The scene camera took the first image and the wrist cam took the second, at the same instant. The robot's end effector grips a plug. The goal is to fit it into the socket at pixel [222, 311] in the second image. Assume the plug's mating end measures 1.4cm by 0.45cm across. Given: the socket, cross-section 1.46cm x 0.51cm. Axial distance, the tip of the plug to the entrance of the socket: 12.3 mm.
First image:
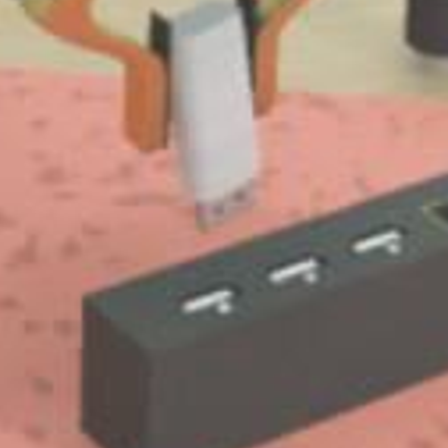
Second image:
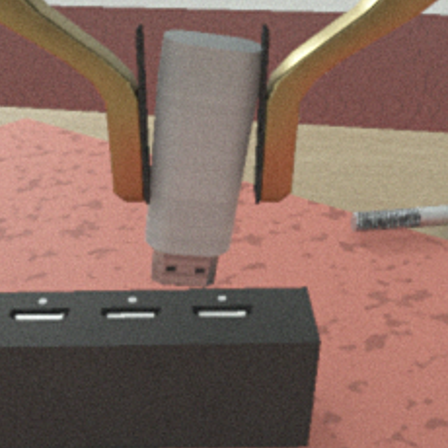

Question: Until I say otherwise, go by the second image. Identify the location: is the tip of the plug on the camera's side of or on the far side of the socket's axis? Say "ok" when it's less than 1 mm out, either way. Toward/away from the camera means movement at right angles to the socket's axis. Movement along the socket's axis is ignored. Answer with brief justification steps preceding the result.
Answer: The second image: bottom at (182, 281), socket at (222, 311)
The first image: bottom at (224, 216), socket at (208, 296)
Let g be the gap along the axis, d the offset away from the second image's camera, and s the offset to the right in the second image
s ≈ -9.0 mm
In the second image it looks 6.5 mm out along the axis: 0.85 g + 0.53 d + 0.02 s = 6.5
In the first image it looks 16.4 mm out along the axis: 0.84 g - 0.42 d - 0.33 s = 16.4
Solving: g = 12.4 mm, d = -7.2 mm
=> camera's side
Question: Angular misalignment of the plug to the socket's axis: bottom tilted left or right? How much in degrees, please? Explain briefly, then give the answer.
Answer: Bottom at (182, 281)
30 mm back along its center line: (200, 143)
If it were straight, that would be at (176, 140)
The difference has a component of 24.4 px right
At about 5.29 px/mm, that's 24.4 / 5.29 = 4.6 mm
Its tail end leans asin(4.6 / 30) = 9° that way, so its bottom points left
=> left, 9°
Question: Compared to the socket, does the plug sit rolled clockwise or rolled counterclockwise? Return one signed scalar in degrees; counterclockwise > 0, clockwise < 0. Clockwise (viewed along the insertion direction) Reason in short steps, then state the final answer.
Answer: Across its bottom, its midline runs from (150, 279) to (213, 283)
Matched to the socket, that would run from (150, 277) to (214, 285)
So it's rolled about 5° counterclockwise
=> 5
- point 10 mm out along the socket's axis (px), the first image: (210, 254)
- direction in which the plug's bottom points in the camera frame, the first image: [0.15, 0.89, 0.43]
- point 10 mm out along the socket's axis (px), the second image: (222, 273)
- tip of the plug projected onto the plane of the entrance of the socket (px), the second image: (184, 328)
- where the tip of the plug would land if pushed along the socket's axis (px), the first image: (222, 267)
